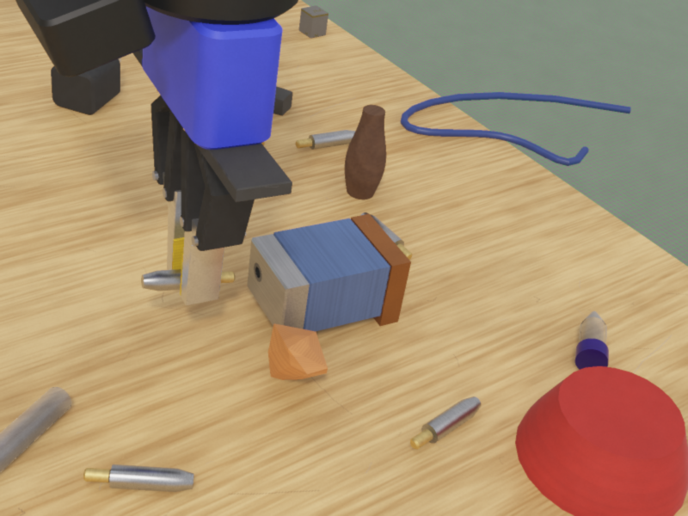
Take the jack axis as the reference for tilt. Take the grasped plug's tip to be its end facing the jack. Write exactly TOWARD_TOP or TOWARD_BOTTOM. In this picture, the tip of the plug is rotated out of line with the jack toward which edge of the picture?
TOWARD_BOTTOM
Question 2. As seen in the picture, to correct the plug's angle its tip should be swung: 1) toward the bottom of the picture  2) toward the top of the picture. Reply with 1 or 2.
2
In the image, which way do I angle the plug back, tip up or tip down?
Tip up
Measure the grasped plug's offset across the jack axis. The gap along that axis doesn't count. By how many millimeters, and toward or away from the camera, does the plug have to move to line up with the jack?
10.3 mm away from the camera.
